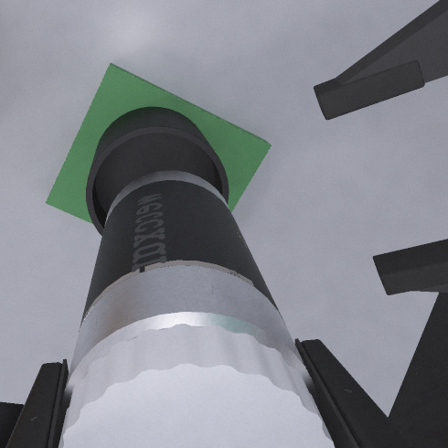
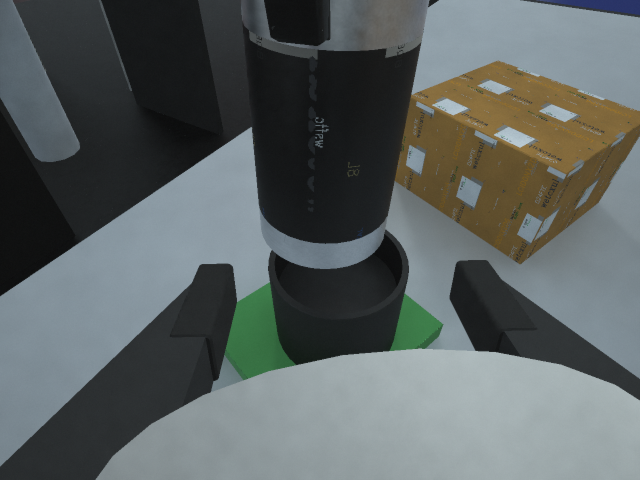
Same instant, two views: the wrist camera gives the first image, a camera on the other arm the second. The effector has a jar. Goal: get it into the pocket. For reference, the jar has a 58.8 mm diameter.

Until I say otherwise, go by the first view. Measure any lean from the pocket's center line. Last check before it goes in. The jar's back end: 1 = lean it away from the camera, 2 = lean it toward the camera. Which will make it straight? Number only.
1
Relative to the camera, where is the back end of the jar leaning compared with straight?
Toward the camera
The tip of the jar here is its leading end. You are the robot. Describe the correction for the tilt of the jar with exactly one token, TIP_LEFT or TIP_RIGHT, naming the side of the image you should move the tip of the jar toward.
TIP_LEFT
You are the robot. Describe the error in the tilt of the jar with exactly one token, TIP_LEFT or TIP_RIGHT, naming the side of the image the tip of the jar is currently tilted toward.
TIP_RIGHT
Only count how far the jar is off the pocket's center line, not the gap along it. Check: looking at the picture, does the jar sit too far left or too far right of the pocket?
Too far right
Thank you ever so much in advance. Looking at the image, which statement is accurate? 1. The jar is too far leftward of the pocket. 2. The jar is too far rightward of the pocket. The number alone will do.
2
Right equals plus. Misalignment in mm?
2.6 mm
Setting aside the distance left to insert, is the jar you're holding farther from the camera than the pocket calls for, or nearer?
Farther
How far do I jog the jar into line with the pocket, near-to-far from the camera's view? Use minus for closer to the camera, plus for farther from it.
-7.7 mm
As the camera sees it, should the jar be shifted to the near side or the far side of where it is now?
the near side
